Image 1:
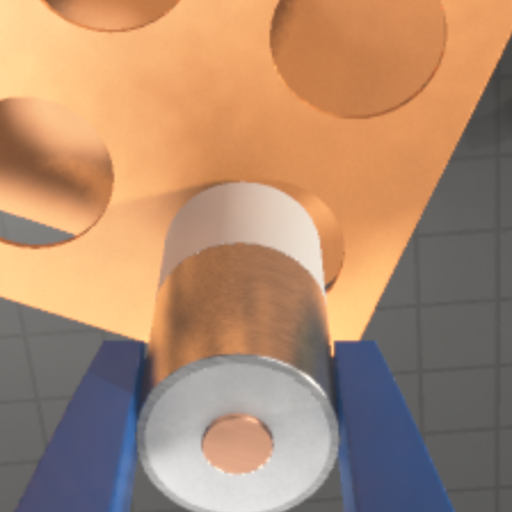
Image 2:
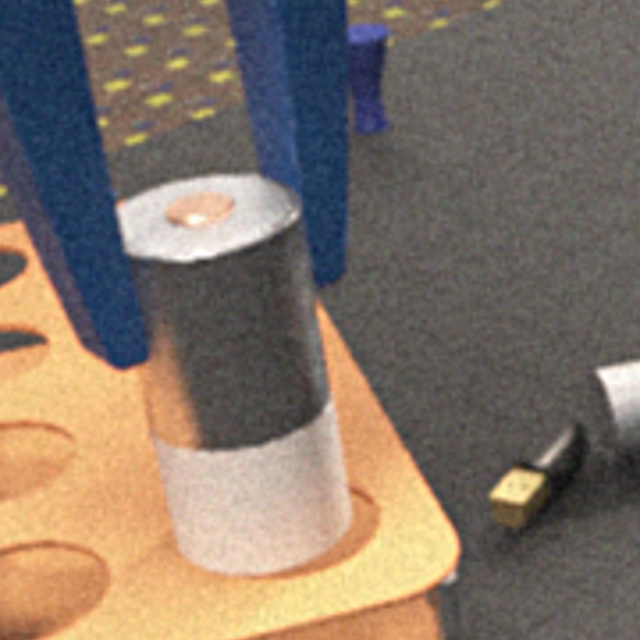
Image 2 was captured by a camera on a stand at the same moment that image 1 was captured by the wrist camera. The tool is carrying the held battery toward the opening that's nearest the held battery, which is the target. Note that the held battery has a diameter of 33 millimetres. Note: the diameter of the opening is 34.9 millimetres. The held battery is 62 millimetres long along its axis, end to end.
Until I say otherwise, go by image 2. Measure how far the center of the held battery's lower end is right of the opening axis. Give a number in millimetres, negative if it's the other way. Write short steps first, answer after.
Tip at (264, 525), opening at (289, 527)
Gap along the axis ≈ 1.8 mm
Pushed straight in, it lands at (266, 533)
Its miss has a component of 24.2 px left
Scale that way ≈ 5.32 px/mm
Offset = 24.2 / 5.32 = 4.5 mm
Final answer: -4.5
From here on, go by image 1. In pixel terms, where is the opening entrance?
(263, 252)
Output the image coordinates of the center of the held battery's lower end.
(242, 251)
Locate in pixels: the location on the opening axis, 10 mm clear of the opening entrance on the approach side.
(263, 277)
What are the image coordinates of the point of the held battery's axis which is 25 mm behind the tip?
(240, 316)
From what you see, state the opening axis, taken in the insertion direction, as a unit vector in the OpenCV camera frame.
[-0.01, -0.39, 0.92]
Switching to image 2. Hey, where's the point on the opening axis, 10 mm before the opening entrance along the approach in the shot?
(281, 481)
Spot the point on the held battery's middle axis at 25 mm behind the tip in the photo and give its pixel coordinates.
(240, 407)
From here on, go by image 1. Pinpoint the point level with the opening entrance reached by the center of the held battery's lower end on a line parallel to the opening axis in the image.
(242, 247)
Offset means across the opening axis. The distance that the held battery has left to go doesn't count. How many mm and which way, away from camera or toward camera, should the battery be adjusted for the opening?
1.4 mm away from the camera.
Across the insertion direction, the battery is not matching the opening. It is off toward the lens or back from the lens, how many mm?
Toward the lens, 1.4 mm.
